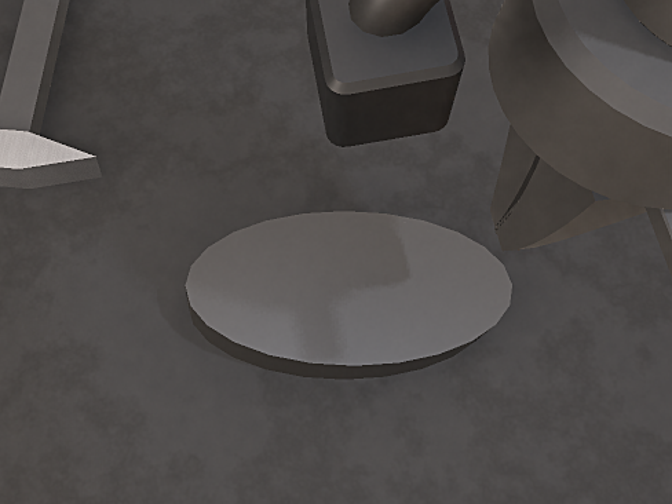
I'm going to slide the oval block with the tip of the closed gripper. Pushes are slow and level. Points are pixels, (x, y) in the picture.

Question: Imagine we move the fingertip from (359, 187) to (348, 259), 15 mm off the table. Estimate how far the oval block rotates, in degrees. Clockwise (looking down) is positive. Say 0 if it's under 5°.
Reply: 0

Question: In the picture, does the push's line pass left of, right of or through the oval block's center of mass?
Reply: Through it

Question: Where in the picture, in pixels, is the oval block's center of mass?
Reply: (344, 295)

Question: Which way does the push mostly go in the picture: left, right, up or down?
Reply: down
